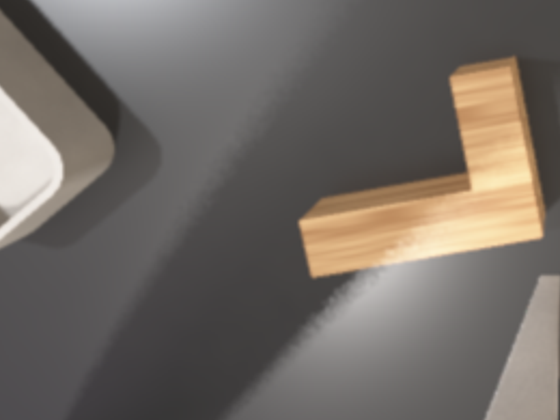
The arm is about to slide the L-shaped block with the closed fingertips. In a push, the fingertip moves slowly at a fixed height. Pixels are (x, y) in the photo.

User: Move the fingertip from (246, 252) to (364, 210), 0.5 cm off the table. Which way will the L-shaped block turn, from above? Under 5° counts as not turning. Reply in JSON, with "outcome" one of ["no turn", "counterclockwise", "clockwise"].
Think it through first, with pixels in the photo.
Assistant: In the photo, it goes mostly right.
The center of mass is at (449, 185). Projected to the push's height, it's at (452, 179).
The push's line passes through the center of mass.
Pushing right, through the center of mass, slides it with almost no turn.
Answer: {"outcome": "no turn"}
